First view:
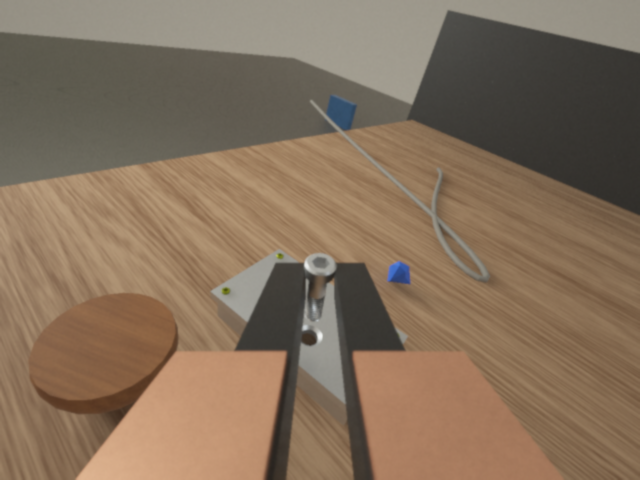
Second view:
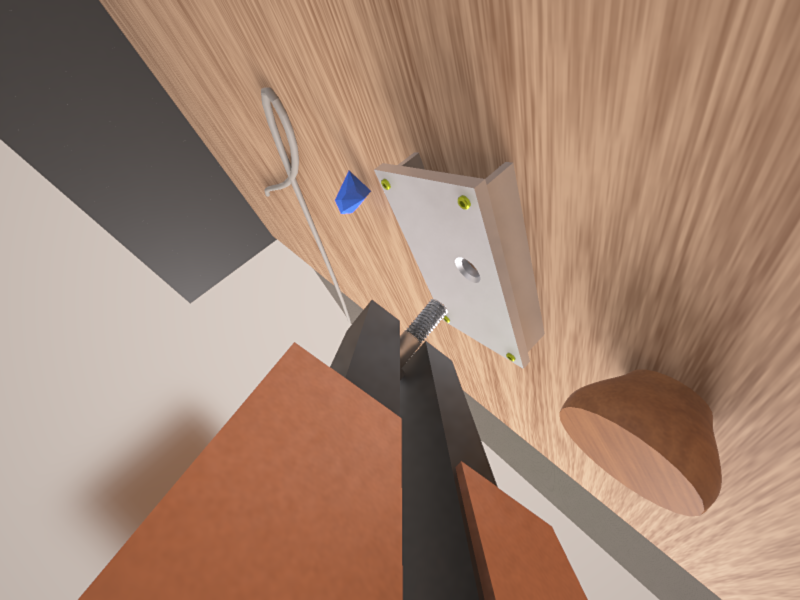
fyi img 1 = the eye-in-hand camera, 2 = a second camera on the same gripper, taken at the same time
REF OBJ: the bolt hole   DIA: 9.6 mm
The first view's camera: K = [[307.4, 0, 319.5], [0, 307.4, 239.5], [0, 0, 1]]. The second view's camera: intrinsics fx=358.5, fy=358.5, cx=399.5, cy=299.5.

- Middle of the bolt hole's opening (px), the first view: [309, 335]
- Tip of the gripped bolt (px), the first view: [313, 315]
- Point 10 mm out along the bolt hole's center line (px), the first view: [313, 323]
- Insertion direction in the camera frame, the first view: [-0.21, 0.78, 0.59]
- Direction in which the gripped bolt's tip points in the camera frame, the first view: [-0.10, 0.77, 0.64]
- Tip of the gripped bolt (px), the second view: [439, 305]
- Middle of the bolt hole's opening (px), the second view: [467, 270]
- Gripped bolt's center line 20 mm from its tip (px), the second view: [405, 346]
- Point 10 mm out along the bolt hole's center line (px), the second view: [450, 286]
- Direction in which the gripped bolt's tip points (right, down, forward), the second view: [0.64, -0.72, 0.29]
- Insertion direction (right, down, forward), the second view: [0.72, -0.64, 0.26]
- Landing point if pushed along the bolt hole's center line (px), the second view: [474, 273]
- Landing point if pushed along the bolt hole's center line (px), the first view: [305, 339]

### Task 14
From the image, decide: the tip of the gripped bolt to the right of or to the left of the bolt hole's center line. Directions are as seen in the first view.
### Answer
Left

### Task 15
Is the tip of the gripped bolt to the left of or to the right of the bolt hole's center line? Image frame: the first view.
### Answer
Left

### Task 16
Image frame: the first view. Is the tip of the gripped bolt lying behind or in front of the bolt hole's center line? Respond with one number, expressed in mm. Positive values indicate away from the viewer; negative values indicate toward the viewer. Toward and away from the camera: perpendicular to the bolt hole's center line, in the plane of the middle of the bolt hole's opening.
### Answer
-3

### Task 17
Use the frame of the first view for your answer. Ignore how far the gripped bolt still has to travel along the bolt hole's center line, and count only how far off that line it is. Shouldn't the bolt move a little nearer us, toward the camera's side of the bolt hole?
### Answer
No

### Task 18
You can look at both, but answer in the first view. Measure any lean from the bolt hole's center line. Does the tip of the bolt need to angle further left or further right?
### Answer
Further left

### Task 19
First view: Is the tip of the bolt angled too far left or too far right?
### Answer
Too far right

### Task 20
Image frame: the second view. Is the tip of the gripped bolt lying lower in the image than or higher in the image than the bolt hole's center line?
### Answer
Lower

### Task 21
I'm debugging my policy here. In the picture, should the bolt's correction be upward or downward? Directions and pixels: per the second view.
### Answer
Upward

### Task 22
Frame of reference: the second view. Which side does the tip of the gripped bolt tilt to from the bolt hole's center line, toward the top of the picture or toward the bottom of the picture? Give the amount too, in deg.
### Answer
Up, 7°
